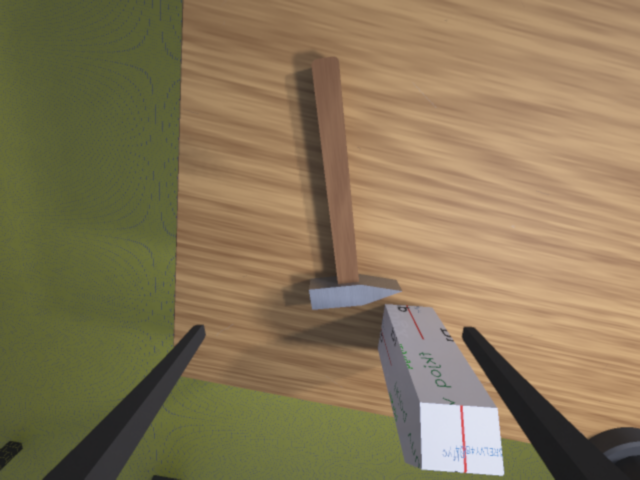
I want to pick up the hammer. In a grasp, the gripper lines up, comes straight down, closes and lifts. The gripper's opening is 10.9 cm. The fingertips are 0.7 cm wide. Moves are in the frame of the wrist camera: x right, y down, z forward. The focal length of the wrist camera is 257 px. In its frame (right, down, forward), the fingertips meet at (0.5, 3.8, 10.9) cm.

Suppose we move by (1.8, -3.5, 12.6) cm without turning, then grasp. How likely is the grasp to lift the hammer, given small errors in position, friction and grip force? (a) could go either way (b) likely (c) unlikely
a
